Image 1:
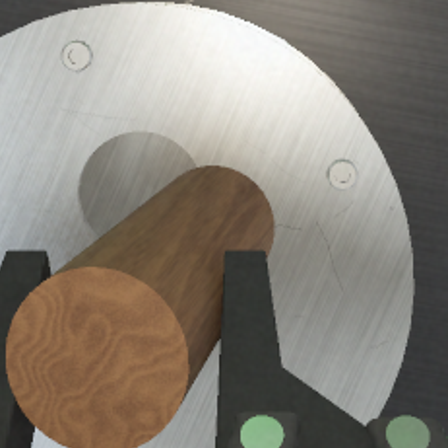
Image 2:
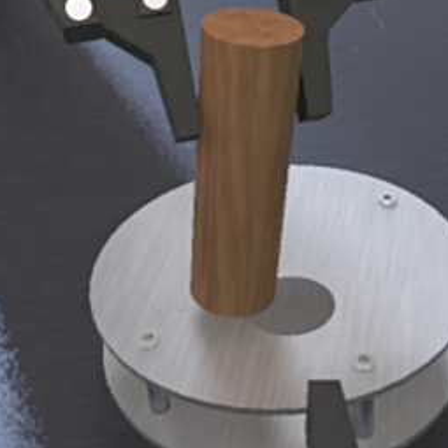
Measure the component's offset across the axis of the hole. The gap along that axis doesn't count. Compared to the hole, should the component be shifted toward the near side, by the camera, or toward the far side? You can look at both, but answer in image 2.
Toward the near side, 2.4 mm.

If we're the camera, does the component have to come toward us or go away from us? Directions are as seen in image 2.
toward us

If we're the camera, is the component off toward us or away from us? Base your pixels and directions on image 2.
away from us

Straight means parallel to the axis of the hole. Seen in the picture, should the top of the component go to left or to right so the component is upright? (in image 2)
left

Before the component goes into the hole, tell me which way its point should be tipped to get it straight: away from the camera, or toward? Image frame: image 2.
Away

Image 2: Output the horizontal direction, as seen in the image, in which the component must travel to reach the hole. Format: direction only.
right

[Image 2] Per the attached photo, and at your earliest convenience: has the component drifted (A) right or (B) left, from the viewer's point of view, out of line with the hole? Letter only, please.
B

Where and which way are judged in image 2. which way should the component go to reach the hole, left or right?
right
